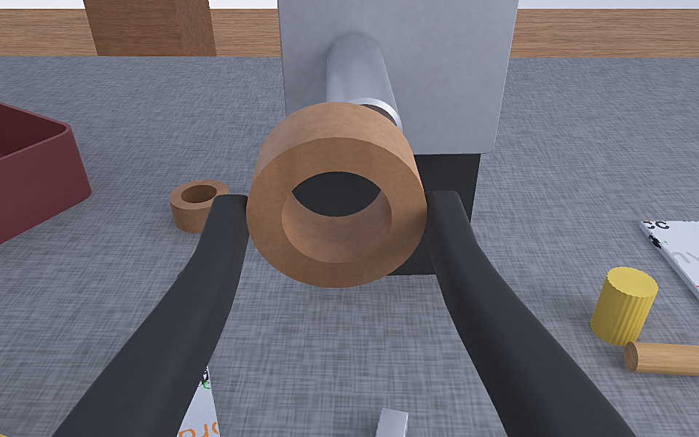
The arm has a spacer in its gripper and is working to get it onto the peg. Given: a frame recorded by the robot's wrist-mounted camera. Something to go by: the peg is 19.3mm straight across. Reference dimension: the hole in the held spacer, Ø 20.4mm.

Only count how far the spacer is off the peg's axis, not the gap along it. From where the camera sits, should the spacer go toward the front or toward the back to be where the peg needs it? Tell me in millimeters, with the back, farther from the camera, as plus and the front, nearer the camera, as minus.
+1.8 mm

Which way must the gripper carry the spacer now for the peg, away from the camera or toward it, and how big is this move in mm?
Away from the camera, 1.8 mm.

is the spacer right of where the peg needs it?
no

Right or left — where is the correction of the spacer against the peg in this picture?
Right
